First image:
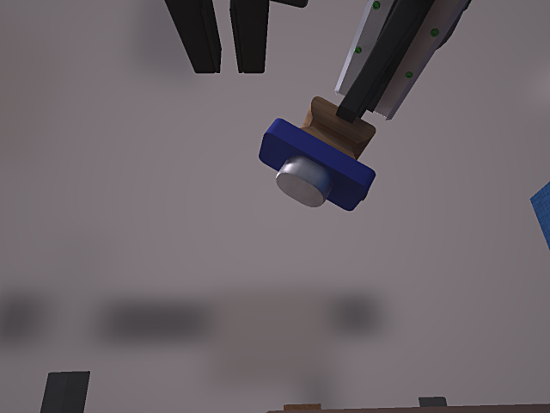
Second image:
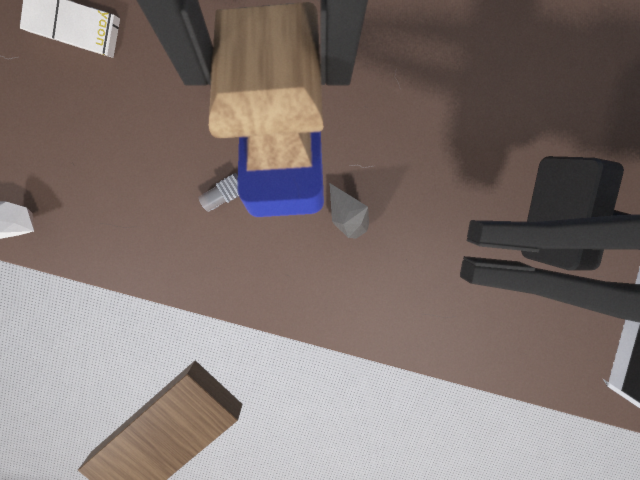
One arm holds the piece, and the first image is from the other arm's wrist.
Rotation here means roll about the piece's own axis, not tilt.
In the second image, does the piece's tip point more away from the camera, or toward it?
away
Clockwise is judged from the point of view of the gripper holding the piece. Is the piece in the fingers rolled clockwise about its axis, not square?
no
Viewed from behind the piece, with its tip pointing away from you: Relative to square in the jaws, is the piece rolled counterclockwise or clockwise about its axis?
counterclockwise
